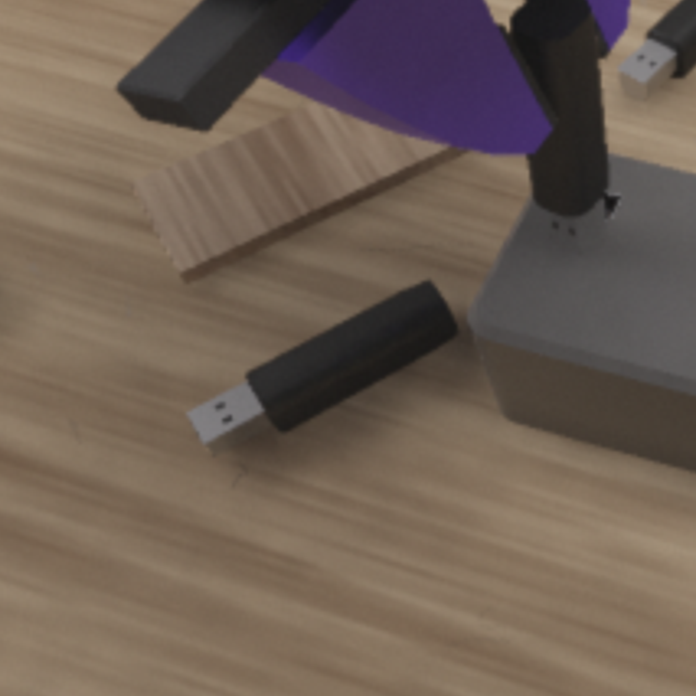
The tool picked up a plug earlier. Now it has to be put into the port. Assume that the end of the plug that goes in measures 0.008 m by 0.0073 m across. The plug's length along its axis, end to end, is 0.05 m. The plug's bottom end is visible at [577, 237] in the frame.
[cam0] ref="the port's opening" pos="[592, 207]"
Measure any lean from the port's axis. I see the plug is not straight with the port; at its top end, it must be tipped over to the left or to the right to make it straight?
It must be tipped to the left.
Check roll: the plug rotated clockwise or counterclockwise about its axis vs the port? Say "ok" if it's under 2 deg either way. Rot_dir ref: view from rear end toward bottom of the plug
clockwise
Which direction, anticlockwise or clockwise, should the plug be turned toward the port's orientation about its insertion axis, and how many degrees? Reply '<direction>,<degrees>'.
anticlockwise,10
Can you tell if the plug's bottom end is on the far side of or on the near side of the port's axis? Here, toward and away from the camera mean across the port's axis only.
near side
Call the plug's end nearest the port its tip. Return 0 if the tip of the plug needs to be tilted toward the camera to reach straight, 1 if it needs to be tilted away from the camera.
1
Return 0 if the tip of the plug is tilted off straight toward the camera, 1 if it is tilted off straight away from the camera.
0
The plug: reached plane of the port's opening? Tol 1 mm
yes
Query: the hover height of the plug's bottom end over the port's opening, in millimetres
0.6 mm
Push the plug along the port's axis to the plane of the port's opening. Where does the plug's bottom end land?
[577, 239]
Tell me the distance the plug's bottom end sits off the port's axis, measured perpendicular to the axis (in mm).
7.8 mm
